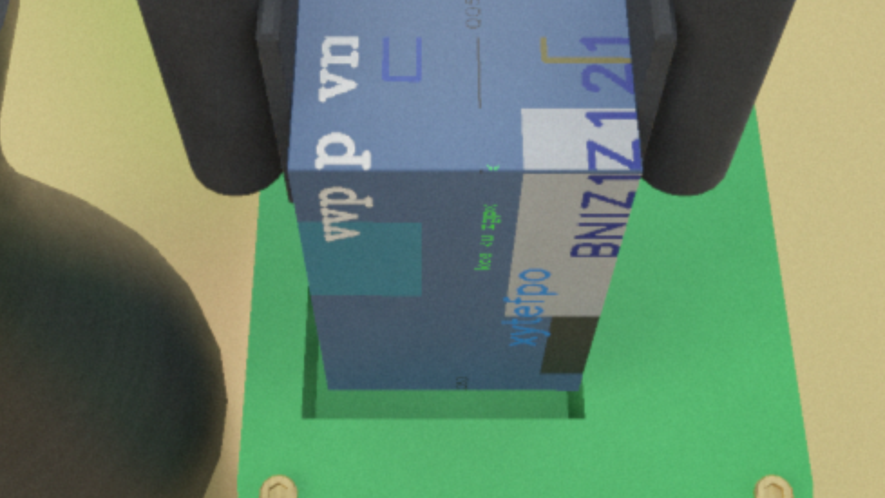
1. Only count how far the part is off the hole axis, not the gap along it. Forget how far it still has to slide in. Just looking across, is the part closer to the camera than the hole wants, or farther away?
closer

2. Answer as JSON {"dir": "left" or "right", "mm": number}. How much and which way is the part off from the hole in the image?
{"dir": "right", "mm": 1.3}

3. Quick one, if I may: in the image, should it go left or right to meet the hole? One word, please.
left
